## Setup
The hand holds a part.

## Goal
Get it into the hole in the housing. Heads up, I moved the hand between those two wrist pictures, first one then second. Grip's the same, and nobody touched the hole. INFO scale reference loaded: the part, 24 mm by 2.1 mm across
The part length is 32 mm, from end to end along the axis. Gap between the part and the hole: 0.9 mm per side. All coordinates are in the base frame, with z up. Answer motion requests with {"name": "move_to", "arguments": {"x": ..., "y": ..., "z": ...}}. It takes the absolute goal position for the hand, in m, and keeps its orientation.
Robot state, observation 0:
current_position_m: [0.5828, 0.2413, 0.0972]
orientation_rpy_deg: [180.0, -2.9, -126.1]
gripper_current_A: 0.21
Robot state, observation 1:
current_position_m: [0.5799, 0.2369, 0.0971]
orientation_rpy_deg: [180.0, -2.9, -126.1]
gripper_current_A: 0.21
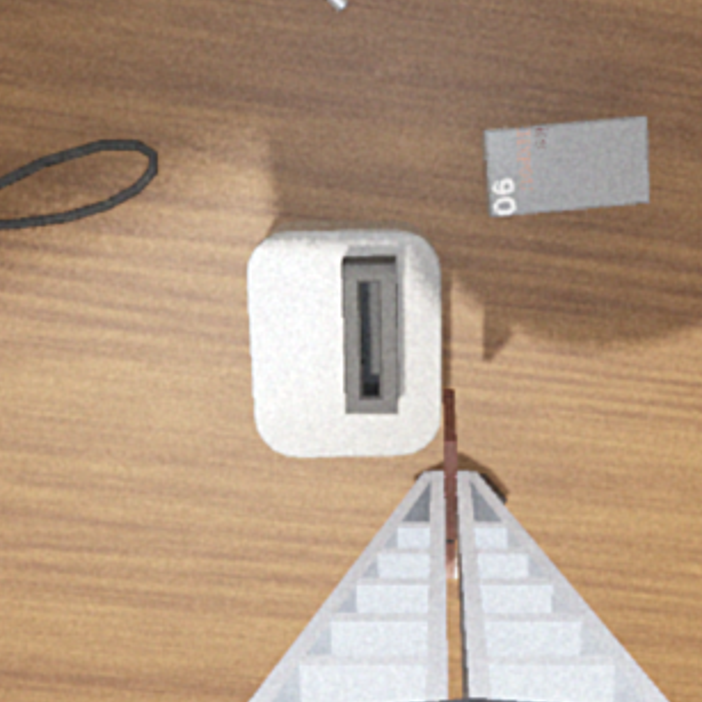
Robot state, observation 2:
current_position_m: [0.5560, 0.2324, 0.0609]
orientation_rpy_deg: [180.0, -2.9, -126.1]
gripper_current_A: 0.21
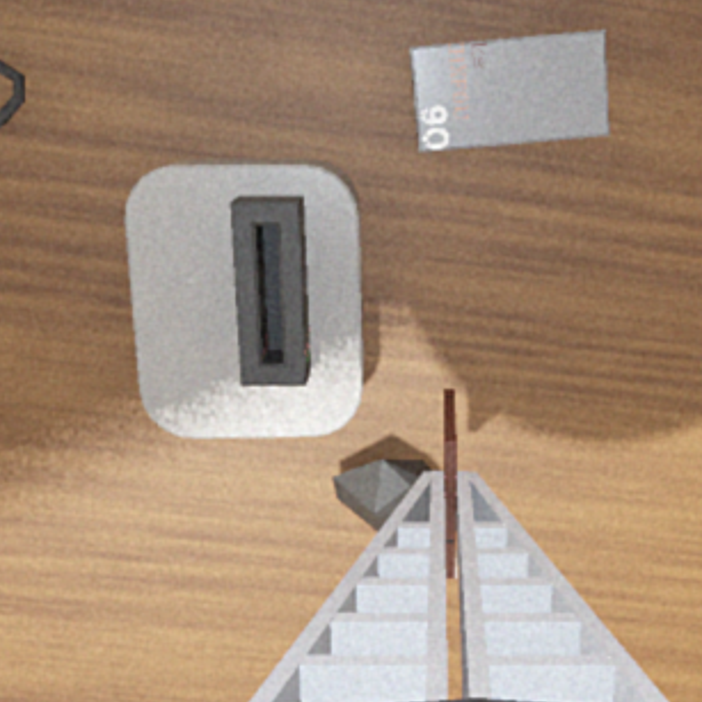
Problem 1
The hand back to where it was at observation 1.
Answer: {"name": "move_to", "arguments": {"x": 0.5799, "y": 0.2369, "z": 0.0971}}

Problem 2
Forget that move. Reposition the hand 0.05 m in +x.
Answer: {"name": "move_to", "arguments": {"x": 0.6060, "y": 0.2324, "z": 0.0609}}
